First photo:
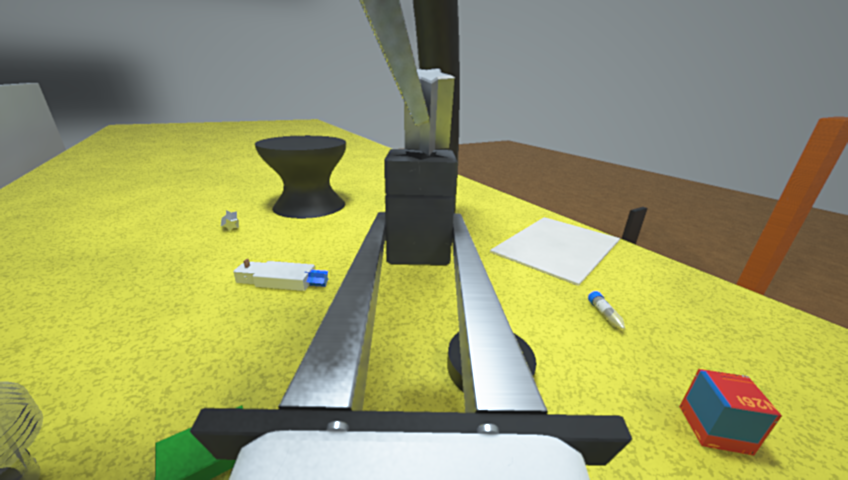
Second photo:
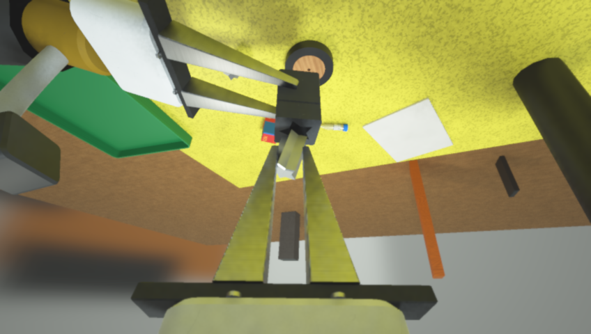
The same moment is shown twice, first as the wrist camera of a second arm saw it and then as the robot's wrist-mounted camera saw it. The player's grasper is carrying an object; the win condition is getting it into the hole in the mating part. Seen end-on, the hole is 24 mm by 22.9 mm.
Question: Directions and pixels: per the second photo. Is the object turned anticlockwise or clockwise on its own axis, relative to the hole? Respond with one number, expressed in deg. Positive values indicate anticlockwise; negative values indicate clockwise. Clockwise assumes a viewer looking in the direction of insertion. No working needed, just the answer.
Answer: 7
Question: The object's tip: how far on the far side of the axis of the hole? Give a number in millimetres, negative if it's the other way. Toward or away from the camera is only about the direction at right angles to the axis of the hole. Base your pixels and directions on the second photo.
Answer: 2.1
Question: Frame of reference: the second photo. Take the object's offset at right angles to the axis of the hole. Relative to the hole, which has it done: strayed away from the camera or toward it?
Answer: away
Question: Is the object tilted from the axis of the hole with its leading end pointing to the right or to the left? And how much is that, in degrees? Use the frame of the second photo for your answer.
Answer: right, 17°
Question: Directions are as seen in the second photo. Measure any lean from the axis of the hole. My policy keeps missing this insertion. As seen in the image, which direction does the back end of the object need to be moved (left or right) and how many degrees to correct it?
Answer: Right, 17 degrees
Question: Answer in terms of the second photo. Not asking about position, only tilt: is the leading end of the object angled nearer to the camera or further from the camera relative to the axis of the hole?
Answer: further
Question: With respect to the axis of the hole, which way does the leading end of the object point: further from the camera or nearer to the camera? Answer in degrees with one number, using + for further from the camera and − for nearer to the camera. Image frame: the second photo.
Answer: 2
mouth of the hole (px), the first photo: (420, 154)
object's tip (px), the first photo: (425, 146)
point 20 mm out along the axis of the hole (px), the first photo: (422, 106)
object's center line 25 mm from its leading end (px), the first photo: (427, 86)
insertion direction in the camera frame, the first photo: [-0.03, 0.92, 0.40]
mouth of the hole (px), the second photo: (296, 132)
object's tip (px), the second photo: (296, 138)
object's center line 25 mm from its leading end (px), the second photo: (284, 167)
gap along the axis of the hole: 3.7 mm
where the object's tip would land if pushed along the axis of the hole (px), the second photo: (296, 134)
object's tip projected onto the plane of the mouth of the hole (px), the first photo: (425, 155)
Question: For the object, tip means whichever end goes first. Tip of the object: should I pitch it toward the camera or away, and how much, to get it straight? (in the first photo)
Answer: Toward, 17°
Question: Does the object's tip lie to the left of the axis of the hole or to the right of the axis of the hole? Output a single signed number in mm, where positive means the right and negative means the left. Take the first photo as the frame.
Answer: 2.1
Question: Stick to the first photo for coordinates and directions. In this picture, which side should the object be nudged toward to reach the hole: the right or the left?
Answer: It should be nudged toward the left.
